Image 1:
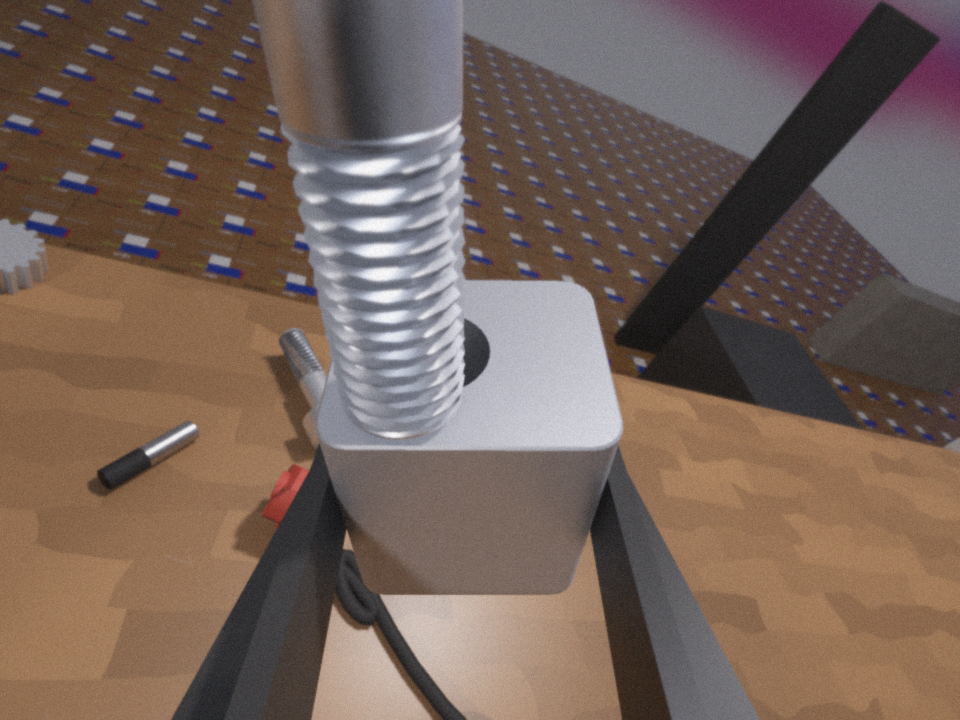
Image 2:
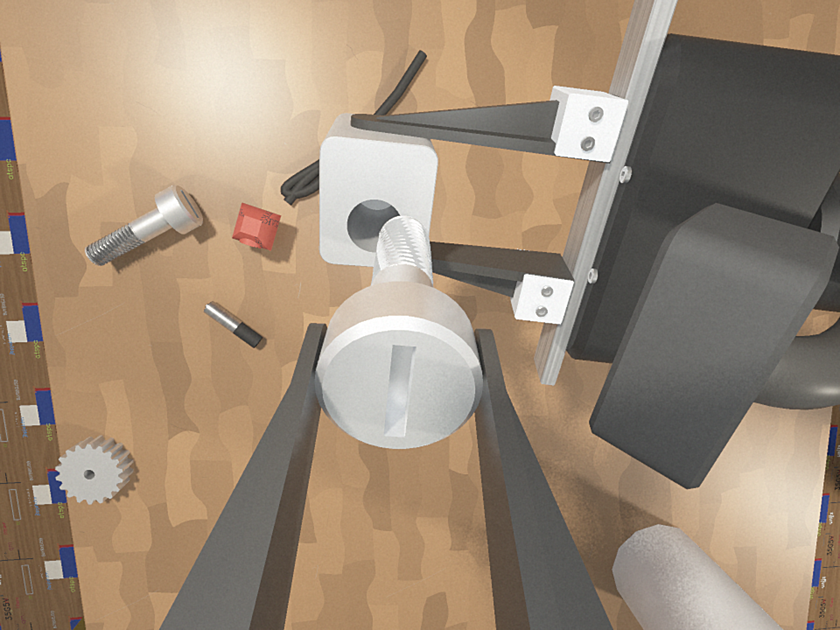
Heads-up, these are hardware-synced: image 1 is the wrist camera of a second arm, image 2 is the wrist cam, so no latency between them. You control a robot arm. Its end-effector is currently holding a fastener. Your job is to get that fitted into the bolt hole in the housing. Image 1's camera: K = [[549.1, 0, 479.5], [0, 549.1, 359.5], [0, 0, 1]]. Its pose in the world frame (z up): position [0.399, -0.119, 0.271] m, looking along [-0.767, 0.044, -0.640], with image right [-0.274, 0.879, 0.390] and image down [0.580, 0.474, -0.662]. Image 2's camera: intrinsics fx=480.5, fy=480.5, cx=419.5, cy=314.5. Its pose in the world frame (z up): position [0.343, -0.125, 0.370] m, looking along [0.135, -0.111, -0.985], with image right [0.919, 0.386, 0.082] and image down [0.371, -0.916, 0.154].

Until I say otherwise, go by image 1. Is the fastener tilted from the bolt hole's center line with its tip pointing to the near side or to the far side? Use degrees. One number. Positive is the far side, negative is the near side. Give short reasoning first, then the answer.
If it were straight, the fastener would be seen about 42° from end-on
It's seen about 44° from end-on
Its back end leans 44 - 42 = 2° to the far side, so its tip points to the near side
Final answer: -2

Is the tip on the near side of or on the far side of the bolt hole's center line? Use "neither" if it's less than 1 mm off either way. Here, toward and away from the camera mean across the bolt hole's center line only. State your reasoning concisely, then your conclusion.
Image 1: tip at (403, 395), bolt hole at (430, 350)
Image 2: tip at (403, 239), bolt hole at (374, 226)
Let g be the gap along the axis, d the offset away from image 1's camera, and s the offset to the right in image 1
s ≈ -4.2 mm
In image 1 it looks -5.6 mm out along the axis: 0.72 g + 0.7 d + 0.03 s = -5.6
In image 2 it looks 9.2 mm across the axis (right is positive): -0.99 d - 0.12 s = 9.2
Solving: g = 0.9 mm, d = -8.8 mm
Final answer: near side

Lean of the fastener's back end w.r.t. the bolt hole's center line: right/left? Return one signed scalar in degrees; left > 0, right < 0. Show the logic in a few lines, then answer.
Tip at (403, 395)
30 mm back along its center line: (379, 171)
If it were straight, that would be at (377, 178)
The difference has a component of 1.7 px right
At about 11.0 px/mm, that's 1.7 / 11.0 = 0.2 mm
Its back end leans asin(0.2 / 30) = 0° that way
Final answer: 0

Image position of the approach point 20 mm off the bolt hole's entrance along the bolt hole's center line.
(422, 227)

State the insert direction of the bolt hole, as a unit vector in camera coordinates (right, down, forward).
[-0.02, 0.70, 0.71]

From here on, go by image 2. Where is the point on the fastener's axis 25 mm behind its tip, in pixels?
(402, 273)

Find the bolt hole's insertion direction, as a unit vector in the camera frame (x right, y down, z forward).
[-0.06, -0.51, 0.86]

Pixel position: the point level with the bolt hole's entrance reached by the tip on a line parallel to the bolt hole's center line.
(403, 238)

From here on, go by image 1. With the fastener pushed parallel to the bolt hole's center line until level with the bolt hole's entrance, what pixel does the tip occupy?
(404, 399)

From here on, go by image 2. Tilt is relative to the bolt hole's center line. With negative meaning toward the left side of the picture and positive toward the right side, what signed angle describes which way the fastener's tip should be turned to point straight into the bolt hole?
-3°

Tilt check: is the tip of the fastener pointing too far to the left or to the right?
right

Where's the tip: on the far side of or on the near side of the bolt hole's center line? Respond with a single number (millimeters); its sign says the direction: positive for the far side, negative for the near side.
3.8

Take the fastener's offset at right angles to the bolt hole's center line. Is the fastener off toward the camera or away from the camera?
away from the camera
